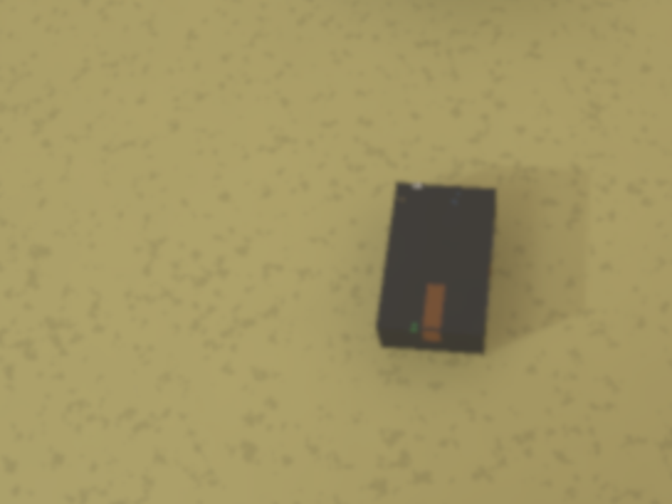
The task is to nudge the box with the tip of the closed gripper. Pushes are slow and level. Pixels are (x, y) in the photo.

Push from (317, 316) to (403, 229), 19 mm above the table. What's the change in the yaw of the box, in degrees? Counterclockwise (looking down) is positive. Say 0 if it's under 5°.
-14
